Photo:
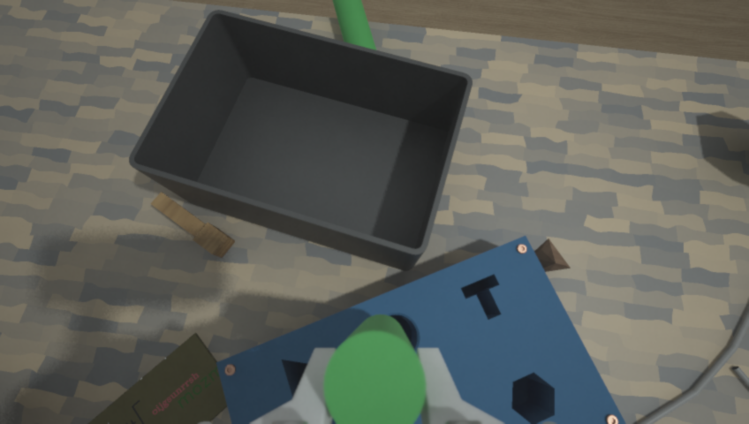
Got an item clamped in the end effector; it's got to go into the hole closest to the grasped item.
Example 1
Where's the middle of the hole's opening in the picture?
[396, 337]

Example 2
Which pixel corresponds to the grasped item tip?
[380, 339]

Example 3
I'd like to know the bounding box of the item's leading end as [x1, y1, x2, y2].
[356, 314, 404, 365]

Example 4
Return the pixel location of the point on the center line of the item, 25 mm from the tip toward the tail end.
[379, 347]

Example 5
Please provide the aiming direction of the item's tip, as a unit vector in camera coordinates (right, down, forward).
[0.03, 0.24, 0.97]

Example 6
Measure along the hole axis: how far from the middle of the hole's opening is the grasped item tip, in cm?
Can't tell exactly from nearly end-on: probably 1.50 to 3.30 cm. A look from the side would help.

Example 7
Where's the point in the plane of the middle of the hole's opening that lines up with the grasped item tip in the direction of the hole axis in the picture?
[380, 336]

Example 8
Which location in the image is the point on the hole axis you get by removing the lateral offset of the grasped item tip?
[399, 339]

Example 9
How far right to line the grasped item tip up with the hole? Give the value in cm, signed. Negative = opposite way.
0.76

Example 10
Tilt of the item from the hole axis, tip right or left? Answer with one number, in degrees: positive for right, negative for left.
1

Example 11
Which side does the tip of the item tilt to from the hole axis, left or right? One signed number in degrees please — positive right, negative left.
1

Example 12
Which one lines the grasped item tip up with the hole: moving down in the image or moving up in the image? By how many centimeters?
0.02 cm down

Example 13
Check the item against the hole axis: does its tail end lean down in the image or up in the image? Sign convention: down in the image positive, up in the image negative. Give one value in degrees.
3

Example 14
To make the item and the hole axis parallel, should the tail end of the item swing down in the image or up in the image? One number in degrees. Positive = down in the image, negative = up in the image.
-3
